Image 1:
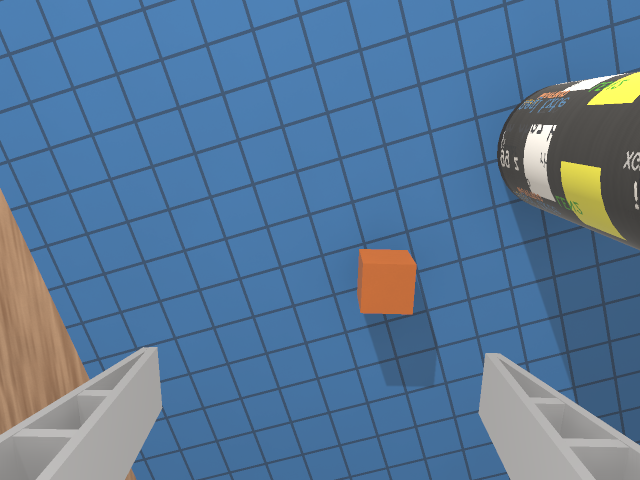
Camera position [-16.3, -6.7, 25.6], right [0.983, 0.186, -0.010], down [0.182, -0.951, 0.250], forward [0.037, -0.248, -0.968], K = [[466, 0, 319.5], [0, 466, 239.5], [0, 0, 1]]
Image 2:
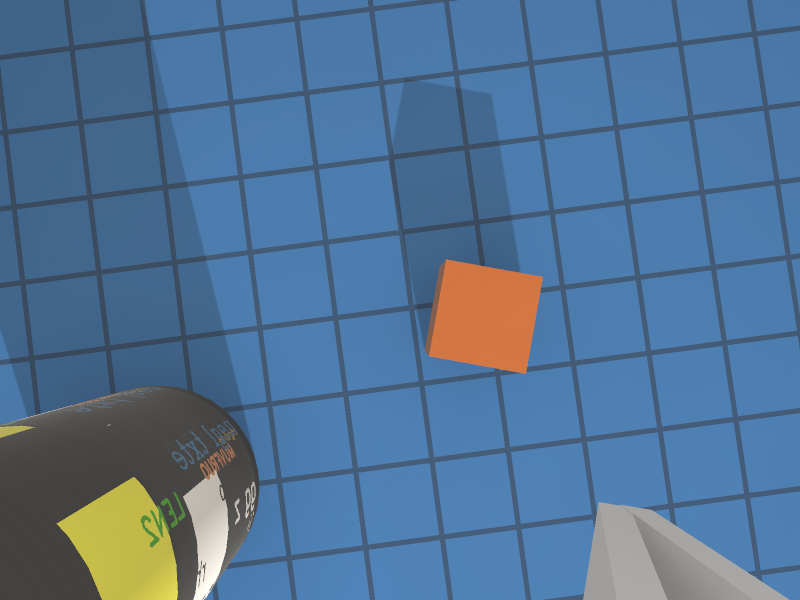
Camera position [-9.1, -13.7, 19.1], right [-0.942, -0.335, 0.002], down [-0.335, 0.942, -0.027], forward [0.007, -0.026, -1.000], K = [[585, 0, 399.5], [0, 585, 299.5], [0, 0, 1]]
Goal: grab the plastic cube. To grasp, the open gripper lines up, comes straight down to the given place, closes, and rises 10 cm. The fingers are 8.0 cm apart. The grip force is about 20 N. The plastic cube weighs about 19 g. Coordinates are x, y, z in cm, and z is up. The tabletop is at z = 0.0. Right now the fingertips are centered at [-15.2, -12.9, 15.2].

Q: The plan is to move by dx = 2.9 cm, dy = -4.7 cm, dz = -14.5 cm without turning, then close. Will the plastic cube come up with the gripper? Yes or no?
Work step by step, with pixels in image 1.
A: Open fingertips: [288, 323] and [426, 326]
Their height above the table: 0.8 cm
Way in: clear.
Between the pads: nothing. They close 0.7 cm to the side of it.
Answer: No

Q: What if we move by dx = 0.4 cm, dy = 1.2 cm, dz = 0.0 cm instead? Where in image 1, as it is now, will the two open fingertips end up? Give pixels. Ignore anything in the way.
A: [183, 337] and [513, 343]

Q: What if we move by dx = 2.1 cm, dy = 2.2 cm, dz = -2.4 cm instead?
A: [267, 279] and [544, 283]

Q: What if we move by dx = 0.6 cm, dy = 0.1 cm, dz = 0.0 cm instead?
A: [184, 379] and [506, 384]
